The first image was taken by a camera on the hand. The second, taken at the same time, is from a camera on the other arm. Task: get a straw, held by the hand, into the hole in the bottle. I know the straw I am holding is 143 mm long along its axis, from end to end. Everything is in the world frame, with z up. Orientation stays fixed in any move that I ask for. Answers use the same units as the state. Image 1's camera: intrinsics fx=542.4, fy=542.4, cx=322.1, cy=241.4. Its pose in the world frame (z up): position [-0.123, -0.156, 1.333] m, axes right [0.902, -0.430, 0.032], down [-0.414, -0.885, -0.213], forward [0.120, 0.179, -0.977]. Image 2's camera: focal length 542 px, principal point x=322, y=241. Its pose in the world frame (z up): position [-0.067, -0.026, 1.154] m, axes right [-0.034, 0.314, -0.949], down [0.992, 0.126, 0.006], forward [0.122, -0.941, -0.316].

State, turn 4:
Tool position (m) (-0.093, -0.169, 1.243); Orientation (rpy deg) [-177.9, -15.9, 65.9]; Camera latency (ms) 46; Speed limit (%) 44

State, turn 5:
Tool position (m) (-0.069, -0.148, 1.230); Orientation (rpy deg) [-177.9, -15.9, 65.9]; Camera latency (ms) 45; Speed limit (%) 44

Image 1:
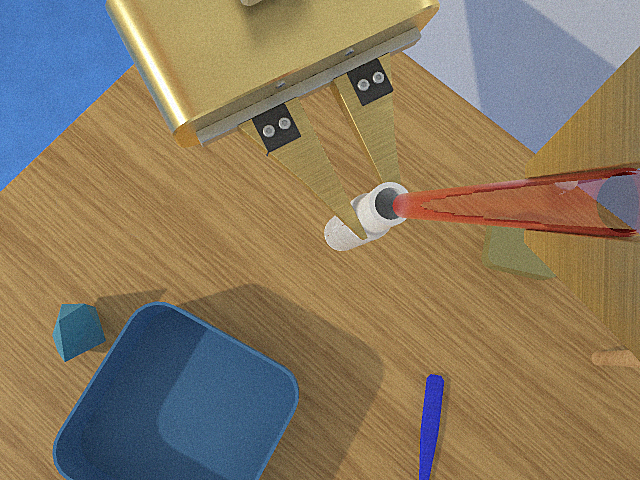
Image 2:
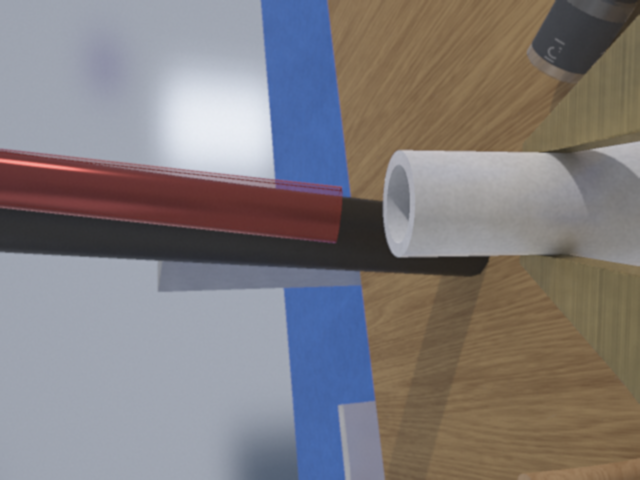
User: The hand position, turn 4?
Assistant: (-0.093, -0.169, 1.243)
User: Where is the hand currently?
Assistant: (-0.069, -0.148, 1.230)
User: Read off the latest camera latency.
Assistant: 45 ms
